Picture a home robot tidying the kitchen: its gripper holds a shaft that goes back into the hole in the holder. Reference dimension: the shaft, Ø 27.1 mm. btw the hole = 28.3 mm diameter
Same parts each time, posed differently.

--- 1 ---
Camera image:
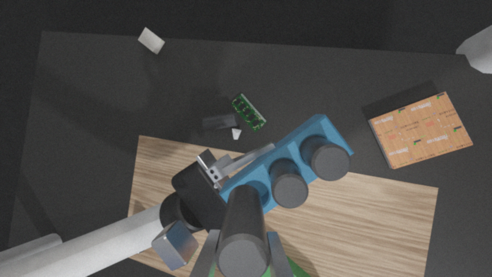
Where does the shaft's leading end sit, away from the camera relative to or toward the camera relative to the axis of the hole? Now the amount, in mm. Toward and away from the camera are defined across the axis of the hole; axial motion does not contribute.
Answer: toward, 8.0 mm
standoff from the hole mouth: 29.0 mm

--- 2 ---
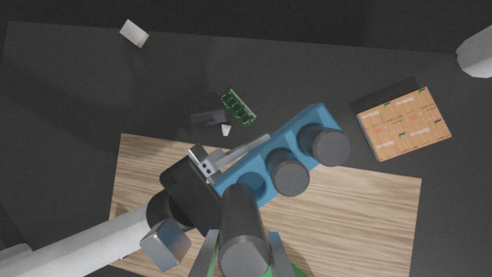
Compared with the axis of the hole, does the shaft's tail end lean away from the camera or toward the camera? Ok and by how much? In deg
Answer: away, 2 degrees
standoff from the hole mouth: 22.8 mm

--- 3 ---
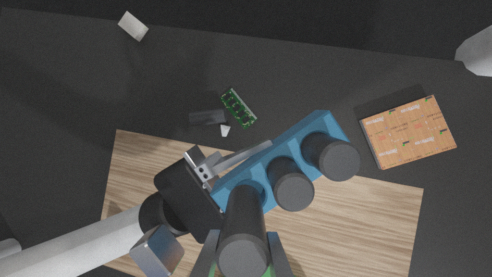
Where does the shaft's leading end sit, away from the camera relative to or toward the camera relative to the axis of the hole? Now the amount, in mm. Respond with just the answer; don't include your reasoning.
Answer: toward, 2.5 mm
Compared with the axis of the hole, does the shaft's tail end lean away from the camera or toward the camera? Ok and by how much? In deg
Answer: 0 degrees
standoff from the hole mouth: 11.5 mm

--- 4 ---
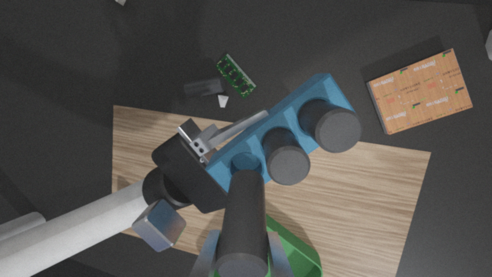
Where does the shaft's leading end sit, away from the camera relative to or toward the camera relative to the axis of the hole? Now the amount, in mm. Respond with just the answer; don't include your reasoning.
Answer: away, 3.3 mm
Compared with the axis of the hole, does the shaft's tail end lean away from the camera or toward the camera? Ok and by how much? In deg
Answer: away, 12 degrees
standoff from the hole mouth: 14.0 mm

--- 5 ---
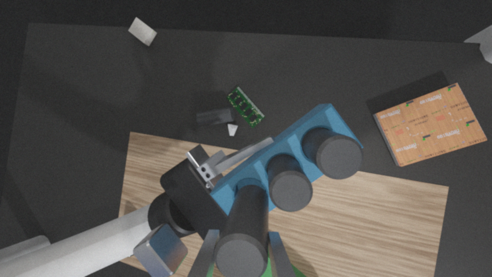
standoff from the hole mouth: 7.1 mm

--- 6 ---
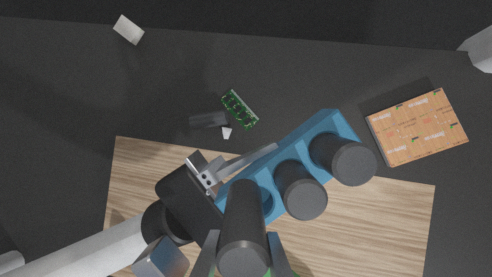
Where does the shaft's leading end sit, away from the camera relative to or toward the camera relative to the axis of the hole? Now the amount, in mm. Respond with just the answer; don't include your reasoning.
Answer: toward, 10.2 mm
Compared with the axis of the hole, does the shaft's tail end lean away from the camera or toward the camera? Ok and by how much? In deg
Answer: away, 7 degrees
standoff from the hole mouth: 1.7 mm

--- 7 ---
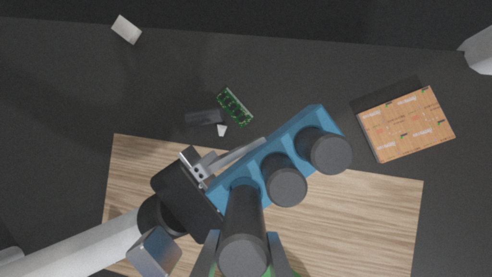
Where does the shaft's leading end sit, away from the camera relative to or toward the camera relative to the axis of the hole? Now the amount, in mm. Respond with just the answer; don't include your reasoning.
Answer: 0.0 mm
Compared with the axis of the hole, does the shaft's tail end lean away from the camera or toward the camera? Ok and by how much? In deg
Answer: 0 degrees
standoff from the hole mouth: 10.4 mm

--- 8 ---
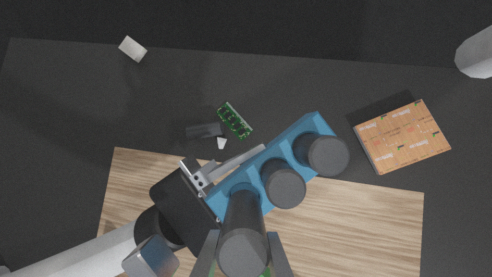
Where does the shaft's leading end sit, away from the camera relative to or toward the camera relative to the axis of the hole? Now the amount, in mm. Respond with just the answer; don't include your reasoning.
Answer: away, 0.6 mm
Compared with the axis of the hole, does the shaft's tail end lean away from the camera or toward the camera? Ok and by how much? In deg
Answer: toward, 1 degree
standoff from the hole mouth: 9.8 mm
